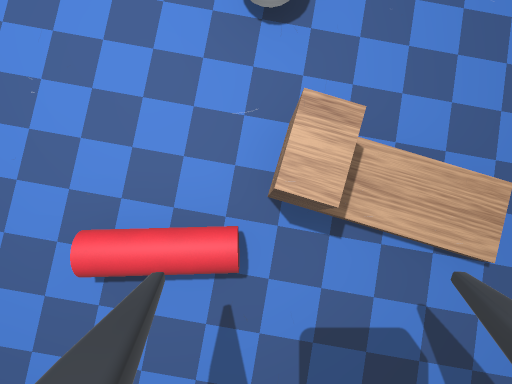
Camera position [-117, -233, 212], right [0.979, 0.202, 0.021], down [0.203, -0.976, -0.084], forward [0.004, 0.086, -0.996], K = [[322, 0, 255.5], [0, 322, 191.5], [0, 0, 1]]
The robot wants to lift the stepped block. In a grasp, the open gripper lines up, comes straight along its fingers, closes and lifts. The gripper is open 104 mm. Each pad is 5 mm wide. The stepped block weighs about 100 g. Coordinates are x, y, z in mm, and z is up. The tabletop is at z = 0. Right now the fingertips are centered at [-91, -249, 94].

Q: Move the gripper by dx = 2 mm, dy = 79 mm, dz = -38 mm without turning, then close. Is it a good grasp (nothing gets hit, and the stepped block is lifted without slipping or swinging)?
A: Yes.

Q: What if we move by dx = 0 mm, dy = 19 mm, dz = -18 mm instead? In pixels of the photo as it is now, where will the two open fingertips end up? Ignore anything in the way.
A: [185, 223] and [430, 224]

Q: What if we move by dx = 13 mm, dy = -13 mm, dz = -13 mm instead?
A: [198, 309] and [458, 308]

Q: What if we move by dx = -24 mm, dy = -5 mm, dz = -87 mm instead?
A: [161, 252] and [326, 252]
